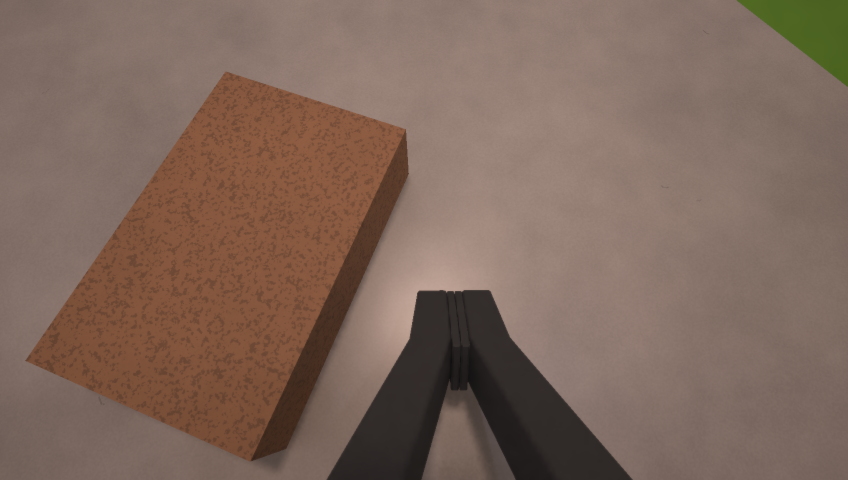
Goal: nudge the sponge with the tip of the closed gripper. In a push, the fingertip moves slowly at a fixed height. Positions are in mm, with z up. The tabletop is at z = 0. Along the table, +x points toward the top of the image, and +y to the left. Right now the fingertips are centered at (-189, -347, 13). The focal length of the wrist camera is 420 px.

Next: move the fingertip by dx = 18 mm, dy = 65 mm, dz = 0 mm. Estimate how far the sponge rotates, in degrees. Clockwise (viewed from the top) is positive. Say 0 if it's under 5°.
0
